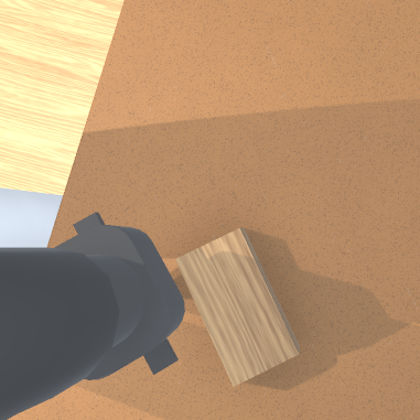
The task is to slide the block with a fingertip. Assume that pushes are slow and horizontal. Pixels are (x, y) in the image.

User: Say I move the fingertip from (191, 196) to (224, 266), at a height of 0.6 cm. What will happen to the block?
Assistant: It slides along with almost no turn.
